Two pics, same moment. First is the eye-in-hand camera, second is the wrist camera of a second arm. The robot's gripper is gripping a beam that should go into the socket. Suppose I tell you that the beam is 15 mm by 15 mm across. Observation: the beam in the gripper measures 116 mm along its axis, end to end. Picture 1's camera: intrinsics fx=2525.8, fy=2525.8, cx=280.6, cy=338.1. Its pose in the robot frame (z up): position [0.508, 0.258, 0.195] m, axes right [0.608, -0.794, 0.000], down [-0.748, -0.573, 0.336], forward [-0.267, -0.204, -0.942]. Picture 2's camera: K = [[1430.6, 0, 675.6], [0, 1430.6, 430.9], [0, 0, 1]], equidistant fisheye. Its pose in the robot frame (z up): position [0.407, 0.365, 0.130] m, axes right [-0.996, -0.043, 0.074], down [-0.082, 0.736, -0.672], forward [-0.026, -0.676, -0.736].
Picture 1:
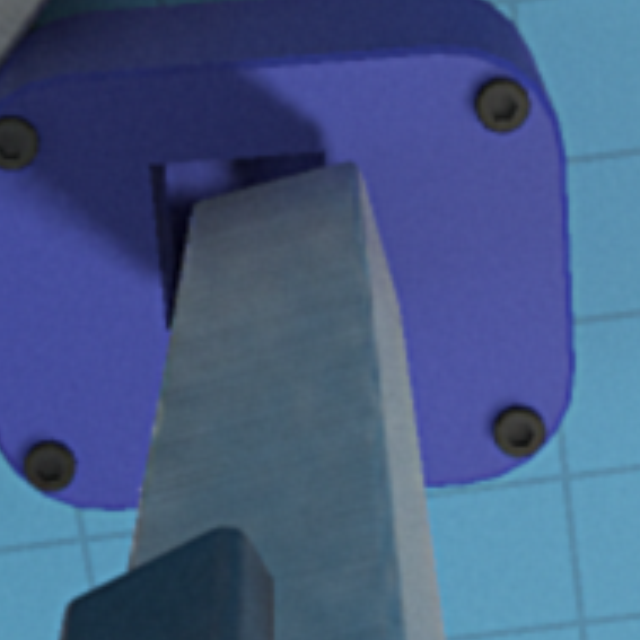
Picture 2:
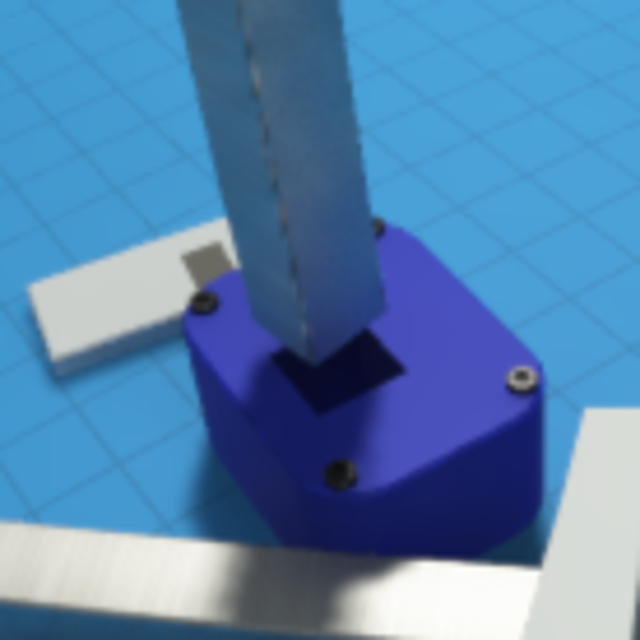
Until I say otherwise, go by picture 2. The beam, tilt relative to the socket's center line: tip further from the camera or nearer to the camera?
Further
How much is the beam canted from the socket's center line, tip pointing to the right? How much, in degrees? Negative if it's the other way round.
3.2
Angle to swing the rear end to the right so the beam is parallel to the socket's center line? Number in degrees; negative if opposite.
3.2
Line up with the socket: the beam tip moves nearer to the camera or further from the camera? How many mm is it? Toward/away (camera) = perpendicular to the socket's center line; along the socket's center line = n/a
4 mm nearer
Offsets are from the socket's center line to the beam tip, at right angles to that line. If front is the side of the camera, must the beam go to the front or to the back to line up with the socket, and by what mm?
To the front, 4 mm.
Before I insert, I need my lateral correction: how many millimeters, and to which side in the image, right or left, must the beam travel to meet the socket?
2 mm, right
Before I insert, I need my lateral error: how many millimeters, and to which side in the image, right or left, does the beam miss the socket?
2 mm, left
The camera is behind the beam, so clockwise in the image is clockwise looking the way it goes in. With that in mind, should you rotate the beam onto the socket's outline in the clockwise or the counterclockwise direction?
Rotate it in the clockwise direction.
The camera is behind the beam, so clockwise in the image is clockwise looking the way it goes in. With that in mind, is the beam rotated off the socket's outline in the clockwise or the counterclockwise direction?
It's rotated off in the counterclockwise direction.
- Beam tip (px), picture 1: [296, 262]
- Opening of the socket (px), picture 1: [244, 241]
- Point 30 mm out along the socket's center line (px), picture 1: [238, 356]
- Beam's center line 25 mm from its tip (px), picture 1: [296, 342]
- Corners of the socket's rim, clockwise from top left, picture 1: [149, 164], [324, 151], [336, 316], [166, 329]
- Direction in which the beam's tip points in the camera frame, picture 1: [0.01, -0.28, 0.96]
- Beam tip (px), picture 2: [319, 313]
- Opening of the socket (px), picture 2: [337, 363]
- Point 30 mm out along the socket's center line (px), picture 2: [317, 205]
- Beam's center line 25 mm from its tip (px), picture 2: [292, 184]
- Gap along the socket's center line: 6 mm
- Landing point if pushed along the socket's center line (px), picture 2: [323, 344]
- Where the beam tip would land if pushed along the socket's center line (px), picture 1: [296, 240]
